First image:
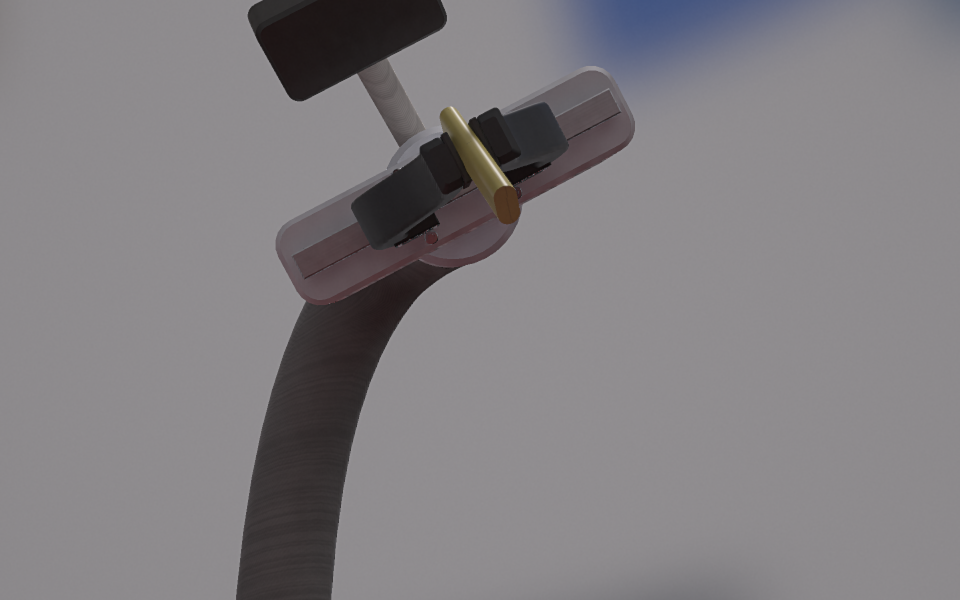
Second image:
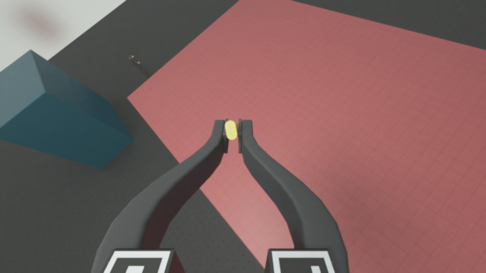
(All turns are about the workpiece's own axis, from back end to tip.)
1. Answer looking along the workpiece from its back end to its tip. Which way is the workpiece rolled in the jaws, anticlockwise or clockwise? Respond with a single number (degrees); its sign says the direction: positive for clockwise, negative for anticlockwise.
-10
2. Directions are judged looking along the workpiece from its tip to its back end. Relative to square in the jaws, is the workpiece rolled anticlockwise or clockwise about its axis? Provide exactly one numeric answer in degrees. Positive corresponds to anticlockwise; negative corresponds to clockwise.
-10
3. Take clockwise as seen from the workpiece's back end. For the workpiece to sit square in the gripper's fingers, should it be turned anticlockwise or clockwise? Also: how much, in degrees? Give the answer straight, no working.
10° clockwise
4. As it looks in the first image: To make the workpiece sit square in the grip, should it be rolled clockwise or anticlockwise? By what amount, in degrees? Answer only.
10° anticlockwise
